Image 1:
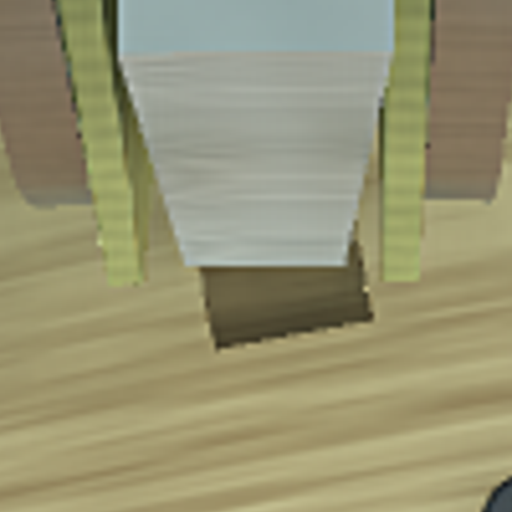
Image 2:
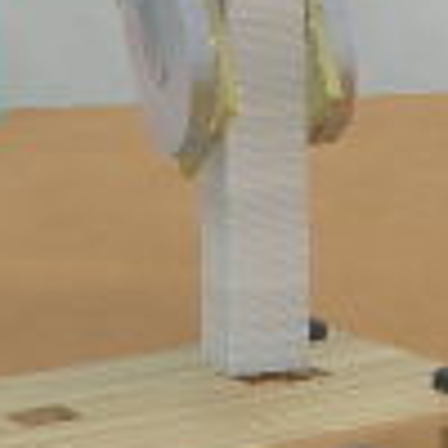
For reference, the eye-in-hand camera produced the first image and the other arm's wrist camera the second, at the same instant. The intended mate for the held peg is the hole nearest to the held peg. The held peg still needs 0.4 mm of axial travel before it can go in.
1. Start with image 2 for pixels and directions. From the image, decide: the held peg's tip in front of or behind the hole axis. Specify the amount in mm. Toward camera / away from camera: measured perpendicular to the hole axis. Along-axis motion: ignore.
Behind, 3.8 mm
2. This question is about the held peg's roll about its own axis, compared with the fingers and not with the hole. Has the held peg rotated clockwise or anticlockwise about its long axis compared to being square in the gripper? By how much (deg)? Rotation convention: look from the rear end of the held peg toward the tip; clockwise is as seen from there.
0°
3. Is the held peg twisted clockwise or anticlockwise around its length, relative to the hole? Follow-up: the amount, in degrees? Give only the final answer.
Clockwise, 11°
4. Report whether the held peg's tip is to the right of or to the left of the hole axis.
Left
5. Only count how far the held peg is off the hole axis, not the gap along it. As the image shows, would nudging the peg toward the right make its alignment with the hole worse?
No
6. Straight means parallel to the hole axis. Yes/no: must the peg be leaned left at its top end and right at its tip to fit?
yes
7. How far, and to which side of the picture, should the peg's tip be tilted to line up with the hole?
2° to the right
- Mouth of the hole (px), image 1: (279, 258)
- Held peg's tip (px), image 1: (264, 188)
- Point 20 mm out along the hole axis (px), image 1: (263, 192)
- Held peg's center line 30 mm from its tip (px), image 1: (260, 57)
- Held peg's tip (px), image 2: (255, 363)
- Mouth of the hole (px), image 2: (275, 373)
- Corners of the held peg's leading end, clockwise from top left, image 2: (201, 358), (279, 351), (309, 368), (229, 375)
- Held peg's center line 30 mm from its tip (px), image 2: (252, 98)
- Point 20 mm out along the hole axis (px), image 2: (266, 194)
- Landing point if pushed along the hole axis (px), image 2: (255, 366)
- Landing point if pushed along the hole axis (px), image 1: (265, 190)
